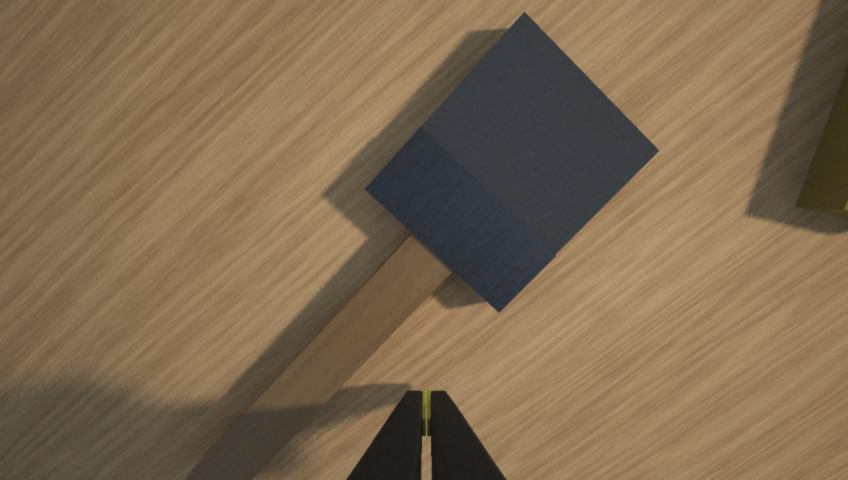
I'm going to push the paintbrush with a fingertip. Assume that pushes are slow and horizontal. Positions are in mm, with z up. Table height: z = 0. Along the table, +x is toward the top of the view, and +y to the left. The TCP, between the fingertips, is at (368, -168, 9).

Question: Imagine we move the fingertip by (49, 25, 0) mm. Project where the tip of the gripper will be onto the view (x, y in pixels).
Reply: (350, 261)

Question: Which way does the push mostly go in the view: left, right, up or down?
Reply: up

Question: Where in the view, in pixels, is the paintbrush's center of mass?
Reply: (431, 250)

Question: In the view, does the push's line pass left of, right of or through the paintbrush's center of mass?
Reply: Left of it

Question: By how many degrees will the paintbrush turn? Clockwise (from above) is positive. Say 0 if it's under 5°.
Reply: 23
